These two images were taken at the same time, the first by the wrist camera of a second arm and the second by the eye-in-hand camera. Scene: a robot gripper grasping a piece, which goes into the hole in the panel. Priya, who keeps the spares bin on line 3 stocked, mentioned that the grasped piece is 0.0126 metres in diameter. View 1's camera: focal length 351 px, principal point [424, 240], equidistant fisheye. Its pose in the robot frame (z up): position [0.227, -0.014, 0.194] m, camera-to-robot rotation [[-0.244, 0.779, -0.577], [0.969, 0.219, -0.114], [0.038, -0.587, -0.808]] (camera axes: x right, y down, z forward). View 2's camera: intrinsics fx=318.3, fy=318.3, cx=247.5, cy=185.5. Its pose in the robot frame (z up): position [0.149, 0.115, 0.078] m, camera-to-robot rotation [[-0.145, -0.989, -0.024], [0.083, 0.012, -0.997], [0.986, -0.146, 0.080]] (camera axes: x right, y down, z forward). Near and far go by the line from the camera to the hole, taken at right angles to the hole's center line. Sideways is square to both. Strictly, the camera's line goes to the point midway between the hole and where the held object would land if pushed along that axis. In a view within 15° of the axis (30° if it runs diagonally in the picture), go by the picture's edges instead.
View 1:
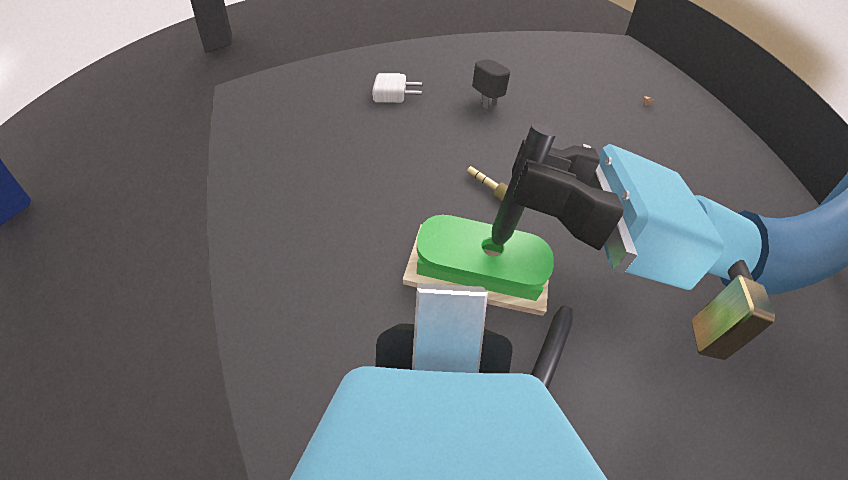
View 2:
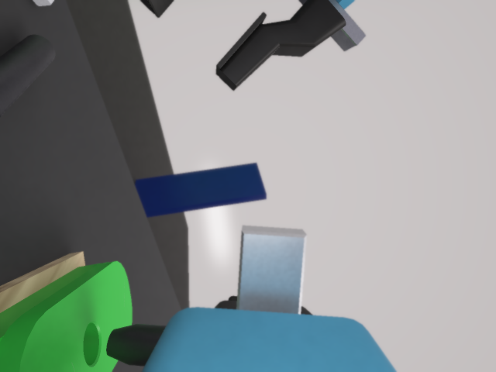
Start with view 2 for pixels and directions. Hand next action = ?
Tilt the piece's back end 13° up in the image, pivoting on its tip. Shift the piece 0.8 mm up in the image and 1.5 mm away from the camera. Then push it straight in.
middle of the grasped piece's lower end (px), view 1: [498, 240]
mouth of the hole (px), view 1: [492, 246]
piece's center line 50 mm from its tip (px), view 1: [528, 168]
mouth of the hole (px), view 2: [92, 343]
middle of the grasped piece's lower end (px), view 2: [111, 342]
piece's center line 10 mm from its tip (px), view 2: [141, 344]
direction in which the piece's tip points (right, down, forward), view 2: [-1.00, -0.07, 0.01]
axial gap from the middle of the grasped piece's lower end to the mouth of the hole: 6.9 mm
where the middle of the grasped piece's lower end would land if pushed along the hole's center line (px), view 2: [90, 346]
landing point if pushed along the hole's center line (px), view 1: [495, 247]

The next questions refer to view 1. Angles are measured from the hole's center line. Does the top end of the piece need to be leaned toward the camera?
Yes
